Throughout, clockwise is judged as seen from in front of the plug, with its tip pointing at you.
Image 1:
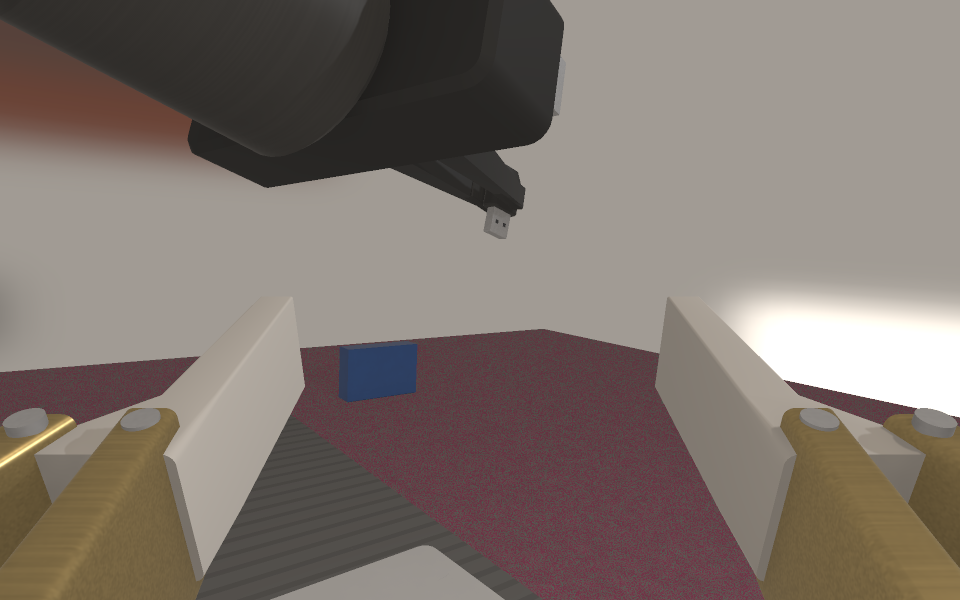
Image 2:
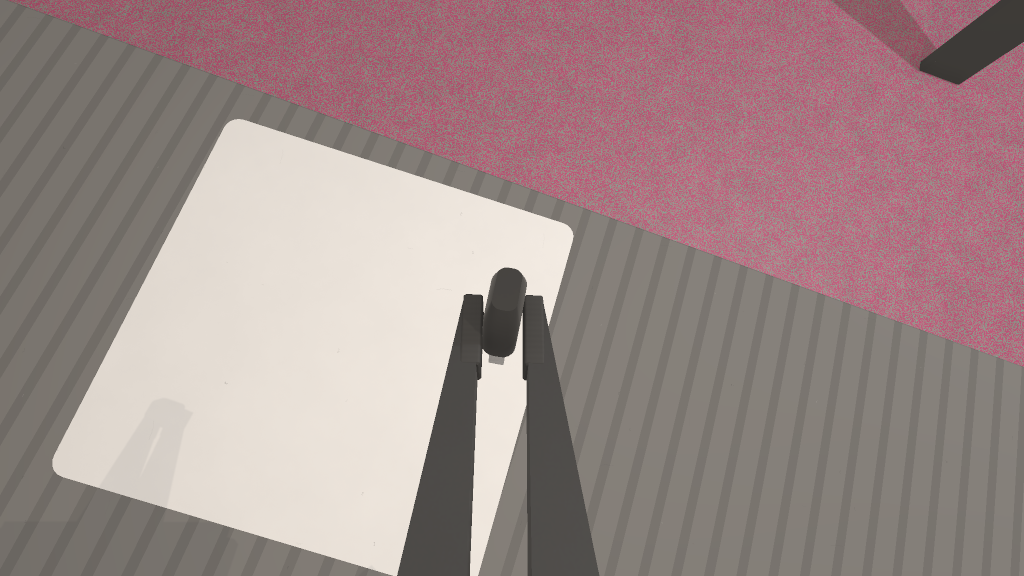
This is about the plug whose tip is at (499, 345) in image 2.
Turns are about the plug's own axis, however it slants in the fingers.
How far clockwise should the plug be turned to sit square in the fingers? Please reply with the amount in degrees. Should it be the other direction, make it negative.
9
